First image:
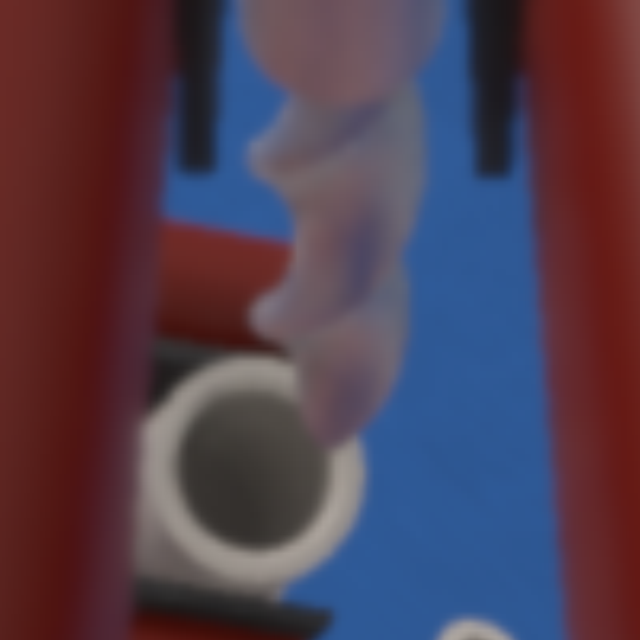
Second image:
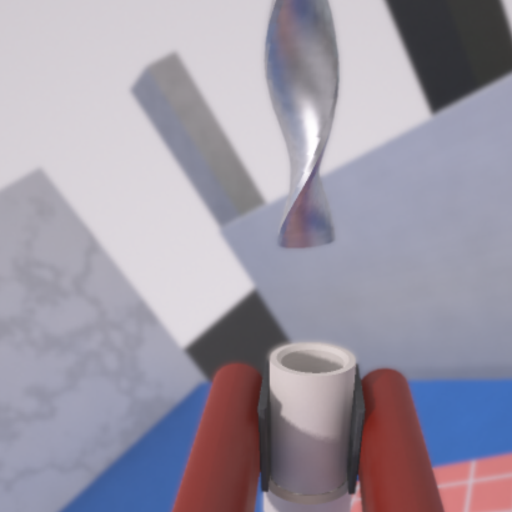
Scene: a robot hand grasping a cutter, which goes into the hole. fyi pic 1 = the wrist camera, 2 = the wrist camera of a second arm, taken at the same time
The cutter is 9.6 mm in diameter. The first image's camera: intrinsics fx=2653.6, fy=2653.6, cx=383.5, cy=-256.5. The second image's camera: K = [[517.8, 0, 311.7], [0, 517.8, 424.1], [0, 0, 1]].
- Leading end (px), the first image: (328, 377)
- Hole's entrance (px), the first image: (258, 467)
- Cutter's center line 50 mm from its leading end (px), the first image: (340, 39)
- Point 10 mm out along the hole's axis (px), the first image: (292, 437)
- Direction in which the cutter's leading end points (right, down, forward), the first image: [-0.03, 0.53, 0.85]
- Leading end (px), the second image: (306, 241)
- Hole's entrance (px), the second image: (312, 357)
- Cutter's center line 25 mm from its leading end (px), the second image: (301, 48)
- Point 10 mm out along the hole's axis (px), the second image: (314, 302)
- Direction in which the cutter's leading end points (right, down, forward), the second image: [0.02, 0.71, 0.71]
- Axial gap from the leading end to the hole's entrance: 2.0 cm
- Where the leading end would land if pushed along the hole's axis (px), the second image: (303, 358)
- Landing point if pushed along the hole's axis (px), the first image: (257, 442)
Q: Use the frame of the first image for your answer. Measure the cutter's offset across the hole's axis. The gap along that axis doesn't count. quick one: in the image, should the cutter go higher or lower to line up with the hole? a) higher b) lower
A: b
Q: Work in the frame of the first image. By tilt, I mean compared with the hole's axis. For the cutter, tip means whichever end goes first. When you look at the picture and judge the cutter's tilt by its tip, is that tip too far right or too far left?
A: The tip is too far right.
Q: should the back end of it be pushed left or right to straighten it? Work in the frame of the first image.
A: right
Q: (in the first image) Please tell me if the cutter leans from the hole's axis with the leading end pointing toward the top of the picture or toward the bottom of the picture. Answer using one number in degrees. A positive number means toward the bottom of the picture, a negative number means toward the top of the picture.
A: 4.9
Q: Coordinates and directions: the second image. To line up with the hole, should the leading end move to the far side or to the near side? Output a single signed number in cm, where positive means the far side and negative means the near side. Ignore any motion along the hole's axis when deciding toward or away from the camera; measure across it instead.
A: 0.0
